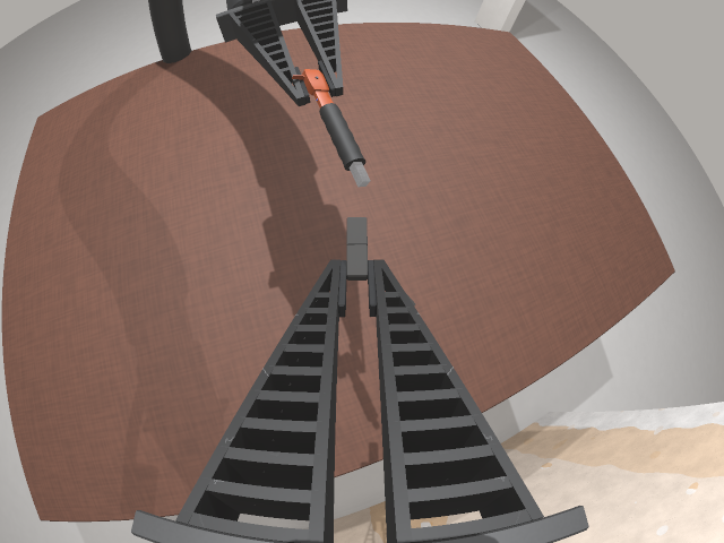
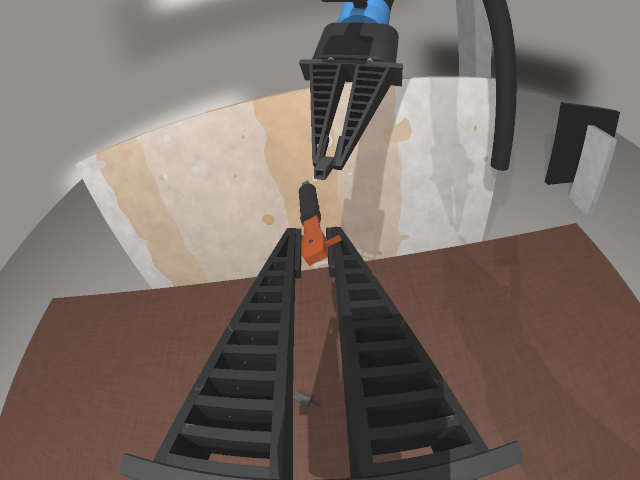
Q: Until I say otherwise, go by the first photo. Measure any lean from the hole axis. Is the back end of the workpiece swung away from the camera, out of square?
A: No

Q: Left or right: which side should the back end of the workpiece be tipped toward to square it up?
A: Right

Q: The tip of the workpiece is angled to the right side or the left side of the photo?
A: It is angled to the right side.

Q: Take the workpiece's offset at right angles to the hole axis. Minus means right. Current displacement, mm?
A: -3.3 mm

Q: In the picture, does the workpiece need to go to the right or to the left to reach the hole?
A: It needs to go to the left.

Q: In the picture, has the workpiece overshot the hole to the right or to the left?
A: It has overshot to the right.
